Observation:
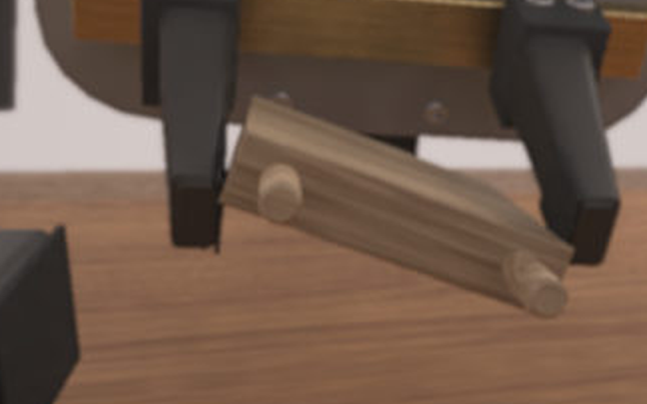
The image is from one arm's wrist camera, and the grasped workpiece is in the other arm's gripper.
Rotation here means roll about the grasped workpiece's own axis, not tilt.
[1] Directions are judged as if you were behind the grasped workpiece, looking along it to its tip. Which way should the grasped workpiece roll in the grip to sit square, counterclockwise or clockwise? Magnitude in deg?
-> Clockwise, 17°

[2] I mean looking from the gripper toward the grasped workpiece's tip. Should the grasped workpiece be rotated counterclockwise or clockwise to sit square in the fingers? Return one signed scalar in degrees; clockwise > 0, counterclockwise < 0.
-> 17

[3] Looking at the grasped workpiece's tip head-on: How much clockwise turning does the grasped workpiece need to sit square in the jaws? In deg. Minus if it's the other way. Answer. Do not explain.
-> -17

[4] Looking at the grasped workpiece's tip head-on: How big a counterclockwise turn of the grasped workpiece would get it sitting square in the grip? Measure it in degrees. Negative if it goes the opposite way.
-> 17
